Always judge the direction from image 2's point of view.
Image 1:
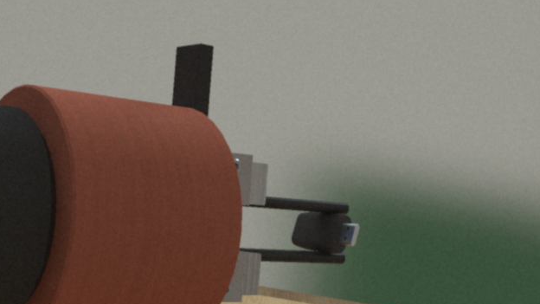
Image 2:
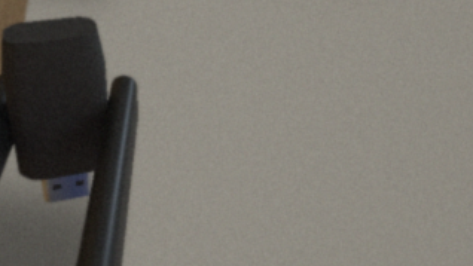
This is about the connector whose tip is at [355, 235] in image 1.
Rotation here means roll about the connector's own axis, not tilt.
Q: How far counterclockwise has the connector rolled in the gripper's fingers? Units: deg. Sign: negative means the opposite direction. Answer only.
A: 16

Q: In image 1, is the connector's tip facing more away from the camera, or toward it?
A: toward

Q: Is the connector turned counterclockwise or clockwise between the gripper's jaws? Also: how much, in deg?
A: 16° counterclockwise
